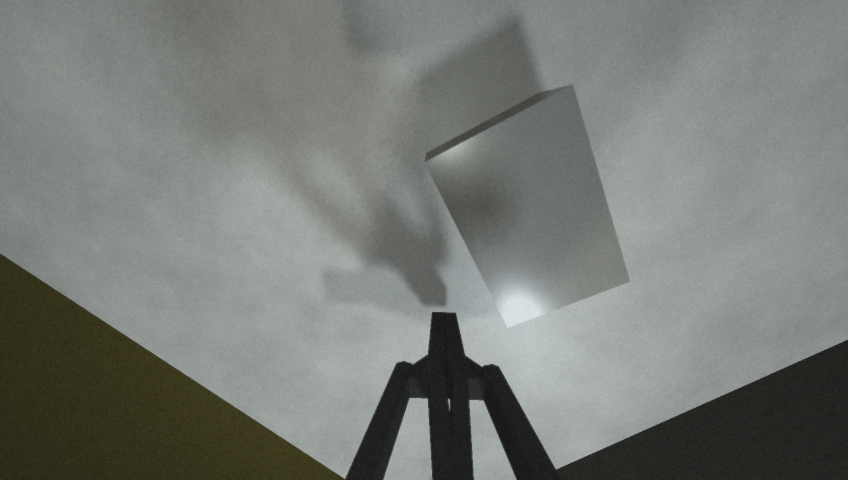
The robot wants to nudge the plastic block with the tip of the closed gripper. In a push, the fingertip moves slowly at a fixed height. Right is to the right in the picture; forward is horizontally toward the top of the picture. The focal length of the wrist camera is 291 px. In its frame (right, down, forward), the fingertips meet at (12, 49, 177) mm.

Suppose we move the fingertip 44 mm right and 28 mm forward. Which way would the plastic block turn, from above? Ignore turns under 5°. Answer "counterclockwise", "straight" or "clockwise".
counterclockwise

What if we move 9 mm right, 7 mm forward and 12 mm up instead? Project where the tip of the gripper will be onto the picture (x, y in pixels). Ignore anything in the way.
(460, 325)

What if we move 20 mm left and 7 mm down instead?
(410, 314)

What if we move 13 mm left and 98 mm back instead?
(421, 429)
